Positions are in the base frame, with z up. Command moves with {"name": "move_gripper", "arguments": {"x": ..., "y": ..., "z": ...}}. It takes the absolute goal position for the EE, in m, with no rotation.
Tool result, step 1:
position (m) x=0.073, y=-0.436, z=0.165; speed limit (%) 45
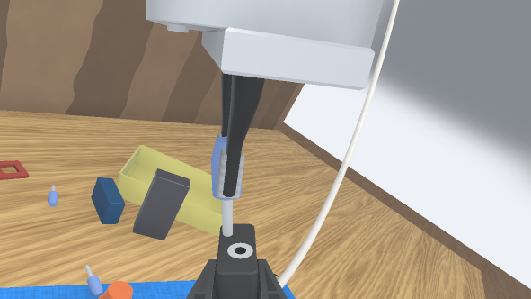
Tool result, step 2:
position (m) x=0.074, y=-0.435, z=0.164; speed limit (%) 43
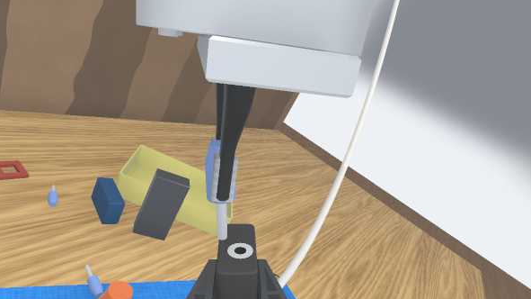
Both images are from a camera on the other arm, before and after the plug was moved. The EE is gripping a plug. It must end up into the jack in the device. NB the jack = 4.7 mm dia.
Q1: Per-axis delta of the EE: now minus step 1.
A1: x=0.001, y=0.001, z=-0.001

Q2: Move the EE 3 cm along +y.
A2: {"name": "move_gripper", "arguments": {"x": 0.074, "y": -0.405, "z": 0.164}}
